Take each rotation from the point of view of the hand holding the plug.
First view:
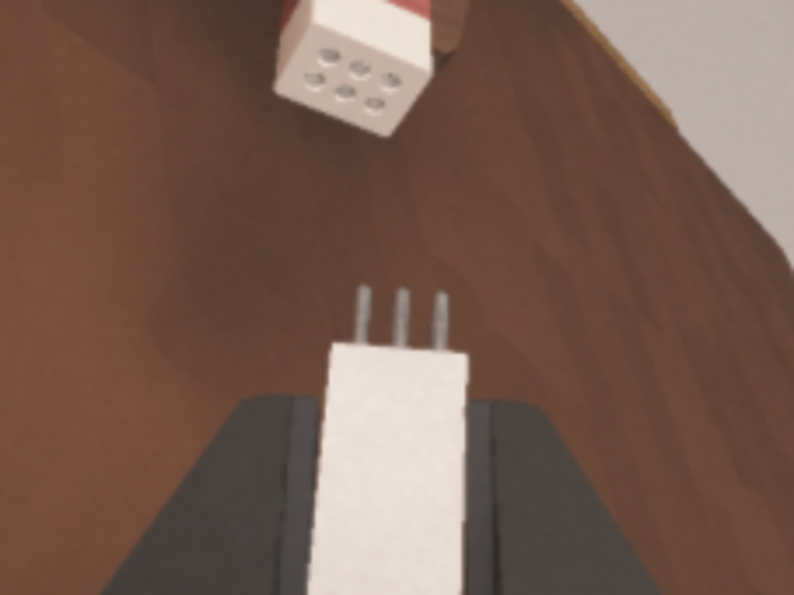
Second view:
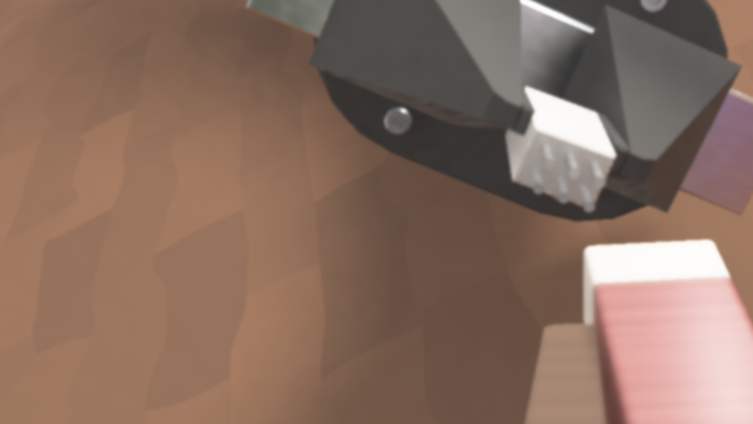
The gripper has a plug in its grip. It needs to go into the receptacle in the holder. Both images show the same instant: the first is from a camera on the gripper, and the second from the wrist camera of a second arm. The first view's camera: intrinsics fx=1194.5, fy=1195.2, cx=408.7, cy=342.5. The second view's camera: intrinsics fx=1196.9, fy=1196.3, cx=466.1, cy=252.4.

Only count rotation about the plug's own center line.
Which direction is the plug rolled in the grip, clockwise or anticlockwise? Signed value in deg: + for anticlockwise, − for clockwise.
-3
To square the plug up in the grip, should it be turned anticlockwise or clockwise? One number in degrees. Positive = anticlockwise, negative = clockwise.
3
